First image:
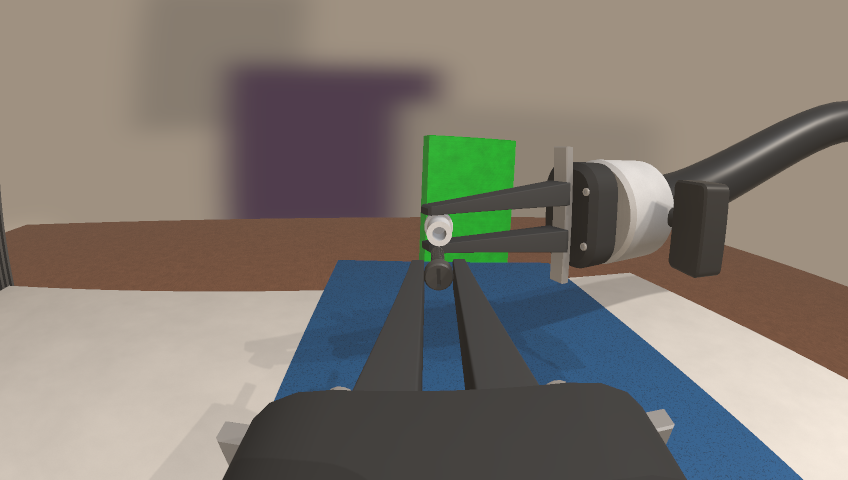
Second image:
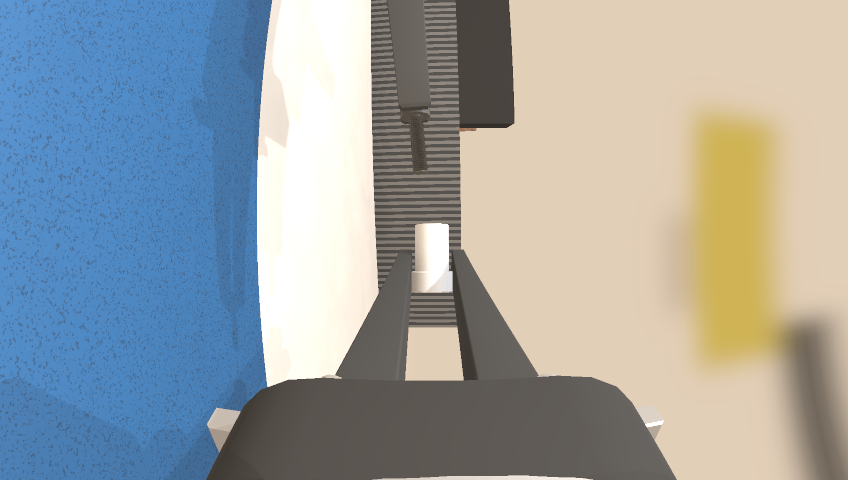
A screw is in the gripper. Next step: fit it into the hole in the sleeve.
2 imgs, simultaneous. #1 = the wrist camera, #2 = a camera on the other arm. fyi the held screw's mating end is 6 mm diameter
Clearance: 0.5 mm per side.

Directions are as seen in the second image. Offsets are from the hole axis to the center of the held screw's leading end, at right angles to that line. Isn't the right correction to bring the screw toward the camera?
Yes

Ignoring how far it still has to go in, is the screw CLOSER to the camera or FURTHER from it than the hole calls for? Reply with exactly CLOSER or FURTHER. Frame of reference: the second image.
FURTHER

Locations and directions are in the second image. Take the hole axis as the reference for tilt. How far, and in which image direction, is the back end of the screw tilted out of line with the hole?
5.3° to the left

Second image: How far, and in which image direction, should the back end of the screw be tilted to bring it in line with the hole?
5.3° to the right
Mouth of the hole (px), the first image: [439, 233]
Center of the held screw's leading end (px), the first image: [437, 252]
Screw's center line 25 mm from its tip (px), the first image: [438, 274]
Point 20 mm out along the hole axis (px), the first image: [440, 243]
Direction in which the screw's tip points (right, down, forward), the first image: [0.01, -0.29, 0.96]
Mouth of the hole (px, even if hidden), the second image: [431, 225]
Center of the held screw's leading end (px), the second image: [420, 173]
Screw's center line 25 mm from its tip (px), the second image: [415, 113]
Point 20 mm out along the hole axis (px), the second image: [431, 173]
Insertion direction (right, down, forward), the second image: [0.00, 1.00, -0.08]
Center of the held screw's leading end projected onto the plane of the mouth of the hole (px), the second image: [420, 225]
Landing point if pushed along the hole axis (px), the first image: [436, 242]

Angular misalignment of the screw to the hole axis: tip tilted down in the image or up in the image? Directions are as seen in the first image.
Up

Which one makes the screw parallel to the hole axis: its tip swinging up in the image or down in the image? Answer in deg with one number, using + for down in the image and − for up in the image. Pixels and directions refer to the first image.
5.3
